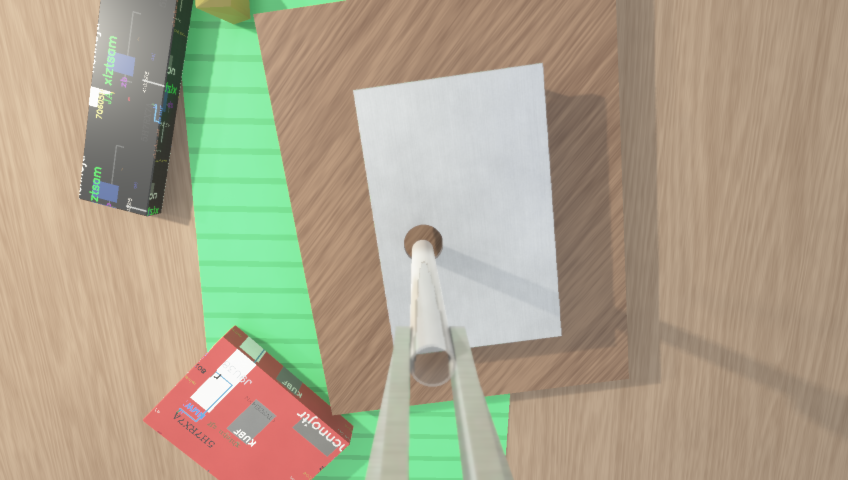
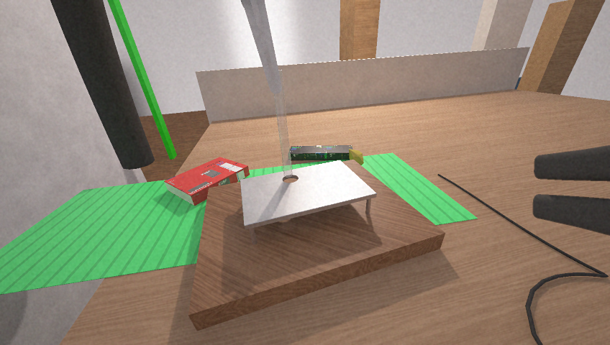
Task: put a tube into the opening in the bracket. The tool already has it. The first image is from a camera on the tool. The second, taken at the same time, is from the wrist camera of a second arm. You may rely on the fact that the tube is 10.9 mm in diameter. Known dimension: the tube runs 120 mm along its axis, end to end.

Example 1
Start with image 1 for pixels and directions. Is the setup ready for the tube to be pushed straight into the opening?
Yes. It's lined up and straight, so guide it straight in.
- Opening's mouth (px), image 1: (423, 244)
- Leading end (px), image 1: (422, 250)
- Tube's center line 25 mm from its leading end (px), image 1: (423, 262)
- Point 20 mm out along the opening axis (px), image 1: (424, 252)
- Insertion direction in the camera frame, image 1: [0.00, -0.21, 0.98]
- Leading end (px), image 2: (288, 175)
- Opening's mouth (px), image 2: (290, 178)
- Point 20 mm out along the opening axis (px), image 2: (288, 164)
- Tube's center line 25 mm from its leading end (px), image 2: (286, 157)
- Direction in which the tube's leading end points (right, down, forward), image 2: [0.06, 0.88, 0.47]
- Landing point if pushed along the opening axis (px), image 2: (288, 178)
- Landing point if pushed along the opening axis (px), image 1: (422, 248)
